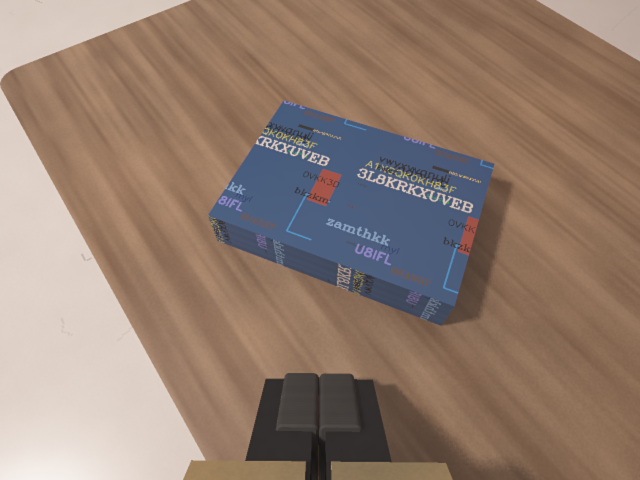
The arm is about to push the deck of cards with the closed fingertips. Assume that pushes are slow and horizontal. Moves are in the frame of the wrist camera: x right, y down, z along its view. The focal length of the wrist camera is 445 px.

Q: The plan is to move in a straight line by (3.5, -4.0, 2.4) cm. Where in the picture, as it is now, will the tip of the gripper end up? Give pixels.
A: (418, 258)

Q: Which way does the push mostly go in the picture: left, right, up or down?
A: up

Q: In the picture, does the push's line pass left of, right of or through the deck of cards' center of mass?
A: Right of it

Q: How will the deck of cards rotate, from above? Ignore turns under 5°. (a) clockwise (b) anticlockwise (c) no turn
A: b
